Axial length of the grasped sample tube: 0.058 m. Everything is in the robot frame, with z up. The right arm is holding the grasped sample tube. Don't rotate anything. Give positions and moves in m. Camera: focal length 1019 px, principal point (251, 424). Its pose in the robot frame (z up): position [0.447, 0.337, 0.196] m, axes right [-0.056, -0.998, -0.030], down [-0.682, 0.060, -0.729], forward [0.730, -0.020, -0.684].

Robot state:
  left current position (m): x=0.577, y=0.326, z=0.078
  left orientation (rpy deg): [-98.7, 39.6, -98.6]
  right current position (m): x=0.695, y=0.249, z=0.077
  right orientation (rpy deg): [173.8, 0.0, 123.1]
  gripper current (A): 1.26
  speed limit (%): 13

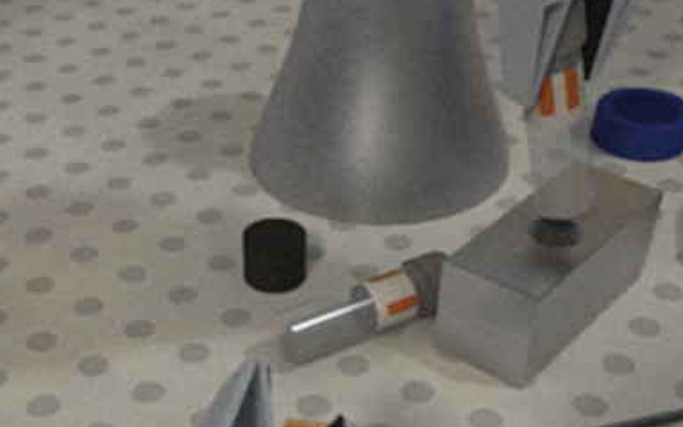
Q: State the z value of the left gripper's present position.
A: 0.078

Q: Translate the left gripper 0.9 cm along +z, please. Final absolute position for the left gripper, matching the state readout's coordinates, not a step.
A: x=0.577, y=0.326, z=0.087

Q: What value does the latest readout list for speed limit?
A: 13%

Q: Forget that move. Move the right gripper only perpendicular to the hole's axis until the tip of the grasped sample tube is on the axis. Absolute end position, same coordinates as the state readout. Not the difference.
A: x=0.696, y=0.250, z=0.077
